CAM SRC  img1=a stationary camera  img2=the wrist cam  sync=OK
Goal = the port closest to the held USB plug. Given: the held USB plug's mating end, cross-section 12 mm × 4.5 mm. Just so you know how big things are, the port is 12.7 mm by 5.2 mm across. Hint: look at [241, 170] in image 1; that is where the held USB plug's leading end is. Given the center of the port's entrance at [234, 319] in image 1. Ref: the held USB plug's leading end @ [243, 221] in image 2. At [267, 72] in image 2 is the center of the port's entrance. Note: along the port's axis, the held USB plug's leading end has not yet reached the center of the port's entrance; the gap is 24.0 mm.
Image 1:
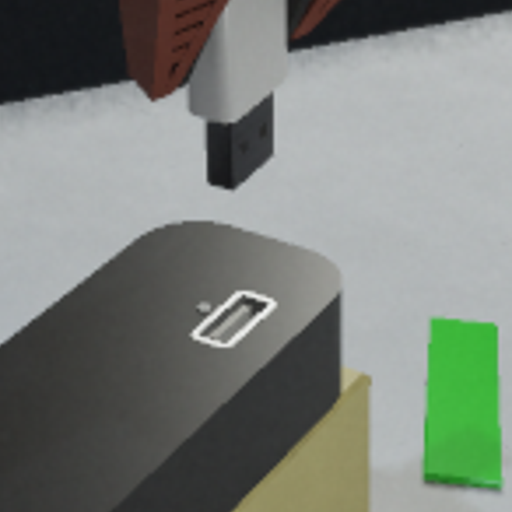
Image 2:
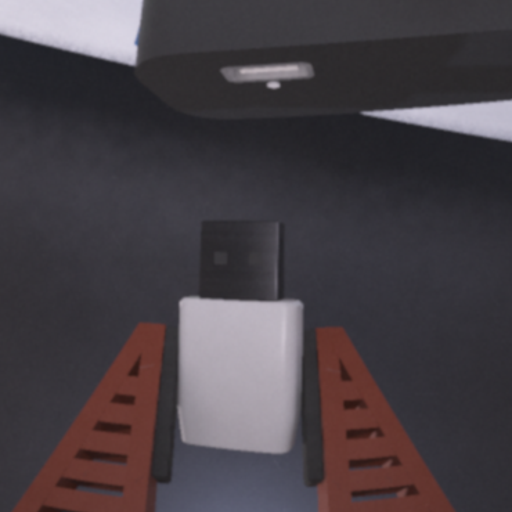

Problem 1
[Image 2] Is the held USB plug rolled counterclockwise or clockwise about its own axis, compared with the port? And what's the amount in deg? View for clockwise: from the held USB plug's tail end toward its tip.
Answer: 2.4° counterclockwise
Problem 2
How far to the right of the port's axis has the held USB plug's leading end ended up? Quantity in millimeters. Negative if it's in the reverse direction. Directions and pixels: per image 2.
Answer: -3
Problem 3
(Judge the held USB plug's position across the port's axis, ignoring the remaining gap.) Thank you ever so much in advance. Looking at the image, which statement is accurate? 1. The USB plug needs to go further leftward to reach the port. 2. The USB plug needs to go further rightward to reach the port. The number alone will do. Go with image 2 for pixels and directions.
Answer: 2
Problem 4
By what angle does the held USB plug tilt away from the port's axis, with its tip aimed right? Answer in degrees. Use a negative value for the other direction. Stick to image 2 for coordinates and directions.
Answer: 0.0
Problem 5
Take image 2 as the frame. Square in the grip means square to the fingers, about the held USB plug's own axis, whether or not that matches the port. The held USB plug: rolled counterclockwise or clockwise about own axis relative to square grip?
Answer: Counterclockwise
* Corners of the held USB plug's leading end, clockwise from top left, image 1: [206, 185], [248, 149], [275, 156], [233, 192]
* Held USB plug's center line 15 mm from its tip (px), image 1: [238, 77]
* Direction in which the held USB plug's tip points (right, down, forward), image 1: [0.02, 0.84, 0.54]
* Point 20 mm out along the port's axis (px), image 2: [266, 196]
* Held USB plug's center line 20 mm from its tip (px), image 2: [240, 351]
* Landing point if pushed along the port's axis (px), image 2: [246, 74]
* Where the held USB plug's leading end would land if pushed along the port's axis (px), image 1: [246, 307]
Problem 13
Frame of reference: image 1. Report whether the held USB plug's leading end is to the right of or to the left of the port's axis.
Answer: Right
